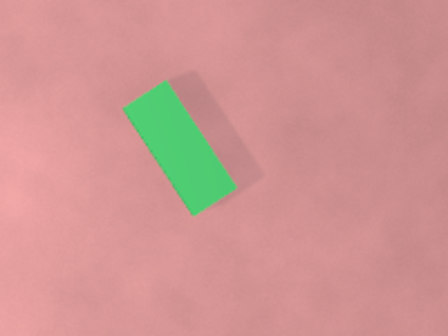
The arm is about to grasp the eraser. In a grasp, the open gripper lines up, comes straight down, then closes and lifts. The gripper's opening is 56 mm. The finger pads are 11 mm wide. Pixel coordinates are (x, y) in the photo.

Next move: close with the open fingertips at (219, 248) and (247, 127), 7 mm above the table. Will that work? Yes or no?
No
